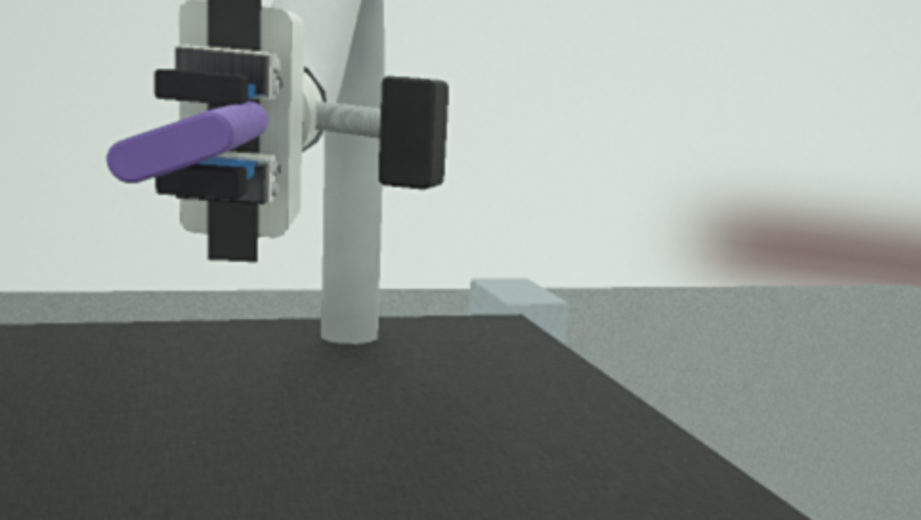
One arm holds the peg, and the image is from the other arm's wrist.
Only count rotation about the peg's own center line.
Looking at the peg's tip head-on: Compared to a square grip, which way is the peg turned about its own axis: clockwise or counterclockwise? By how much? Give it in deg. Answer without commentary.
24° counterclockwise
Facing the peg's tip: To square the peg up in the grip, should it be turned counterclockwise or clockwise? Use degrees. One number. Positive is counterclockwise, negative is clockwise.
-24
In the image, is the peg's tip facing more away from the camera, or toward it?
toward
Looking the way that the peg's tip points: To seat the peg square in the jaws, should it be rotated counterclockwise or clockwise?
counterclockwise
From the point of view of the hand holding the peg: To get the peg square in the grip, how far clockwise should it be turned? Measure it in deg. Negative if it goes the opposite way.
-24
